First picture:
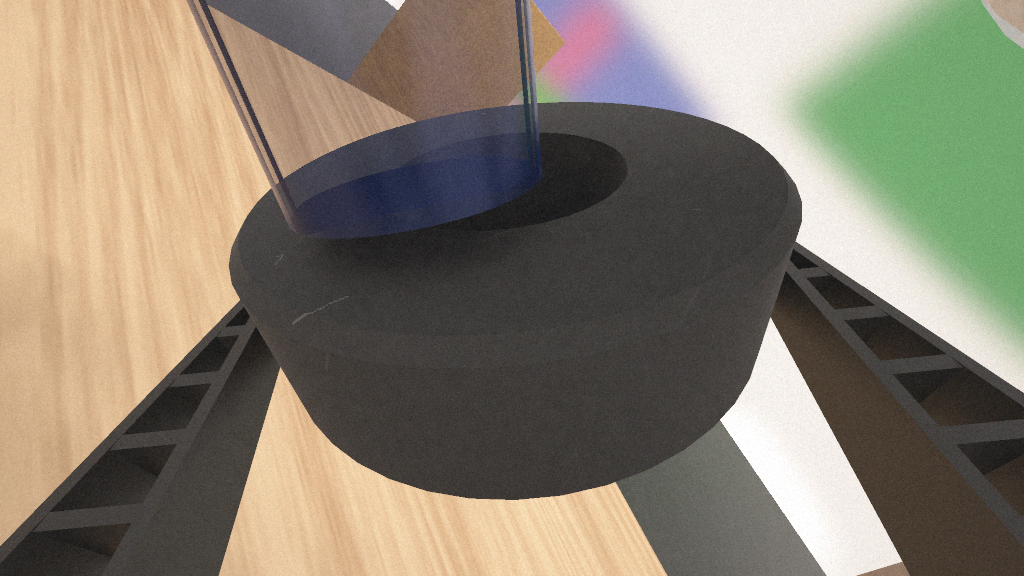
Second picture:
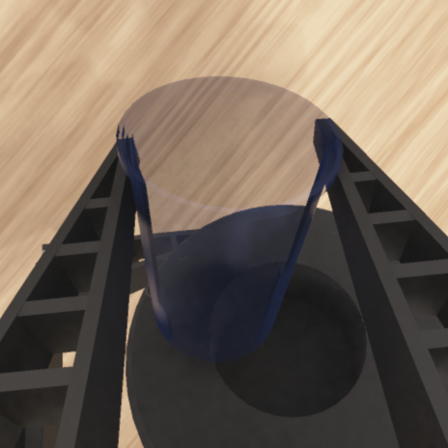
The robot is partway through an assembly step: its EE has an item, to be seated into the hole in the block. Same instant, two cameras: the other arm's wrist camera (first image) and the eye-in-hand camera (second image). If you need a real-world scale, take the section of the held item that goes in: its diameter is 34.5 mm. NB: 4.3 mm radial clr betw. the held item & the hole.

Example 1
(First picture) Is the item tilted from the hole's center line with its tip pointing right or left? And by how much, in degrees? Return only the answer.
Right, 1°
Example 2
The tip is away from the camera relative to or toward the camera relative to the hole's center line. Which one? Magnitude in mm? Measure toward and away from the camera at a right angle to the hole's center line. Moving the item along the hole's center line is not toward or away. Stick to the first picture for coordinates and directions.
Toward, 15.4 mm
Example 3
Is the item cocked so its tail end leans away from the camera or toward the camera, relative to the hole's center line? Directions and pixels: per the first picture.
Away
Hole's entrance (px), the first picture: (502, 171)
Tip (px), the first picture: (419, 191)
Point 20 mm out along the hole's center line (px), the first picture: (487, 42)
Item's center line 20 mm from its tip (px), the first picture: (378, 25)
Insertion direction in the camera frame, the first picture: [0.10, 0.80, 0.59]
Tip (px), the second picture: (215, 300)
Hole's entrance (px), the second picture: (285, 329)
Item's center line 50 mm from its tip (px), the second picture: (227, 165)
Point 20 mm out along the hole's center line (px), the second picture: (288, 294)
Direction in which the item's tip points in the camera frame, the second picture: [-0.07, 0.75, 0.65]
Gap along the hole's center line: 4.9 mm
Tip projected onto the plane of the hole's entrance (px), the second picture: (216, 308)
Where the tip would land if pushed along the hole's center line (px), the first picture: (426, 222)
